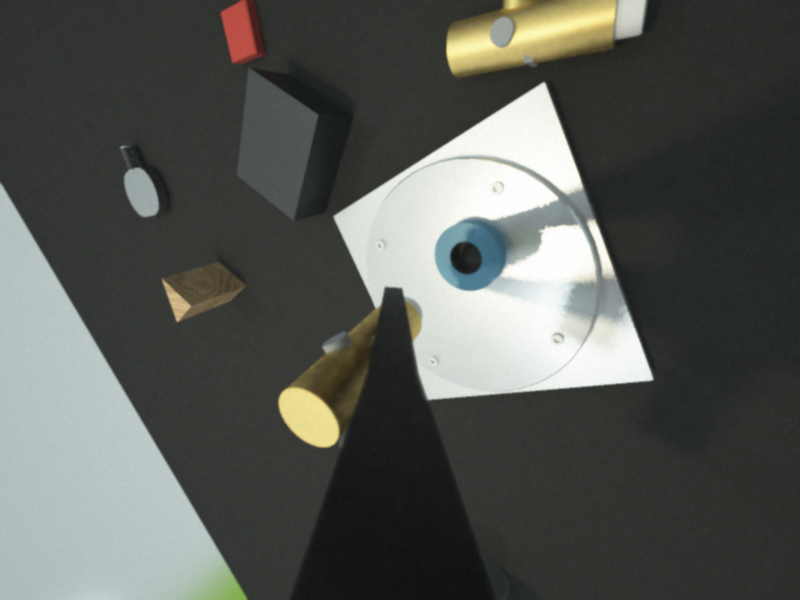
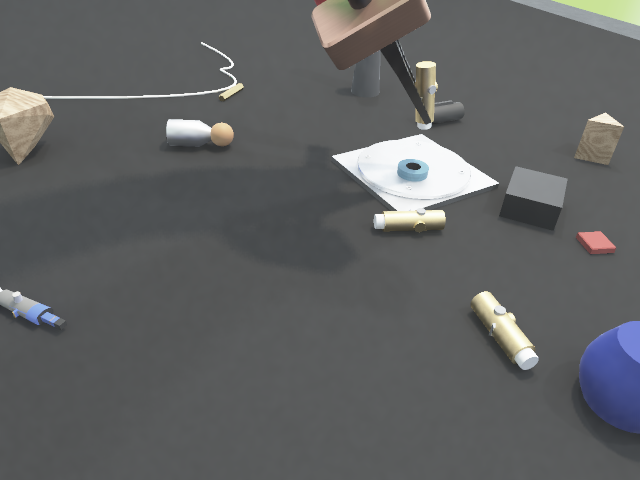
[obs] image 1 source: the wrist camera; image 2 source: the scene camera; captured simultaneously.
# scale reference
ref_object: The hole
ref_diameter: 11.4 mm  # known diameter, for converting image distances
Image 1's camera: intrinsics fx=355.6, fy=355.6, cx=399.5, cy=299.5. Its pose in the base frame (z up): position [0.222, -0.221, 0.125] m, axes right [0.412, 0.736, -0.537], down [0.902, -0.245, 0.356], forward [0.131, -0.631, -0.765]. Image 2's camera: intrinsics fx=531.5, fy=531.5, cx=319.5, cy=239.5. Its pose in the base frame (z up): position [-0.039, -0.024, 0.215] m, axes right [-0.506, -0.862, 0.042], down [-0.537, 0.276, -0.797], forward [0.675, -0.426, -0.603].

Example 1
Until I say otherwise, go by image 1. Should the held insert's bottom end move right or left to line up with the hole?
Right
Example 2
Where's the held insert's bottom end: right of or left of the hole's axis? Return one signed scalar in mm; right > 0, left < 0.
-5.6
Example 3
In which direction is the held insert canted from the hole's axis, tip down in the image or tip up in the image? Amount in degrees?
1.1 degrees up
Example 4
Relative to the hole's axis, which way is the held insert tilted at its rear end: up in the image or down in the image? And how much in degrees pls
1.1 degrees down
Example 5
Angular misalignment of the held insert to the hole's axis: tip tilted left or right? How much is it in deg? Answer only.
7.9 degrees left
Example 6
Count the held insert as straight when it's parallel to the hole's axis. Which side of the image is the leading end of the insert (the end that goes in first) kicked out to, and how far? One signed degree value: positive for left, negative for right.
7.9°
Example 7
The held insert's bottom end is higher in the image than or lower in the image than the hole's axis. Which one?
Lower
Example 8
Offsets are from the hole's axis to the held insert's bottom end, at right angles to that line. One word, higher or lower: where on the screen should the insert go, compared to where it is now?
higher
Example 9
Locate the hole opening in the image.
(465, 258)
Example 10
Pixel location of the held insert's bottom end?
(407, 311)
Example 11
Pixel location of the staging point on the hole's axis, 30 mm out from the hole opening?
(422, 287)
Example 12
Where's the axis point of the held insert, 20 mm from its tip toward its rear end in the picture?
(375, 345)
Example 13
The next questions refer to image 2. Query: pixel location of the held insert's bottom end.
(424, 126)
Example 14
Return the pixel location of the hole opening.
(413, 166)
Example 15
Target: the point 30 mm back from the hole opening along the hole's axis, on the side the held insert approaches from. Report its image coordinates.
(419, 130)
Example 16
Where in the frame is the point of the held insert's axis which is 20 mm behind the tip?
(425, 101)
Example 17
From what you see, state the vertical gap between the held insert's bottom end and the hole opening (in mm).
28.8
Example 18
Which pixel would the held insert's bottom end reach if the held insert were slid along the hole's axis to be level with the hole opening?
(418, 160)
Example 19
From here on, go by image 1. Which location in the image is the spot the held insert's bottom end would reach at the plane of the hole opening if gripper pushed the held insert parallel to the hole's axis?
(448, 281)
